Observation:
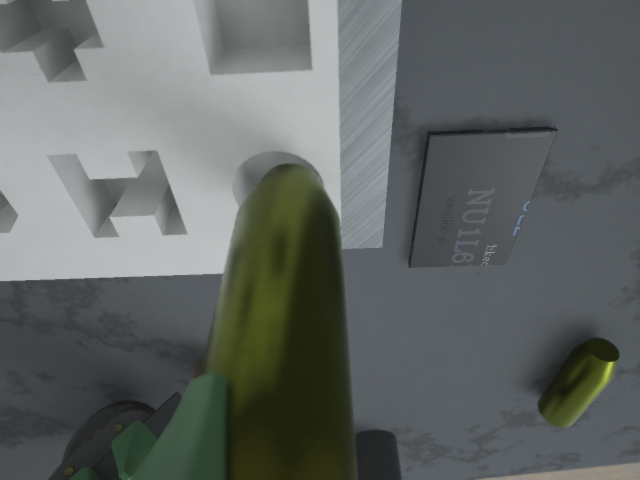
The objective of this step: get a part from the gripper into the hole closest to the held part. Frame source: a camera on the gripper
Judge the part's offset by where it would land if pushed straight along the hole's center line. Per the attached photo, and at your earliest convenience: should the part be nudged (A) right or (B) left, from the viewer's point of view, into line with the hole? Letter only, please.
B

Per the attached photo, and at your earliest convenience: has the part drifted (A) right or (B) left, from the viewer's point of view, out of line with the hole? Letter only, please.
A

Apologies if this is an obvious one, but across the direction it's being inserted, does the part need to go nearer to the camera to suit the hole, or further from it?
further

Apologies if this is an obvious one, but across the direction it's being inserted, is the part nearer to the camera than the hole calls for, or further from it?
nearer

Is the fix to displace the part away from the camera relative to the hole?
Yes
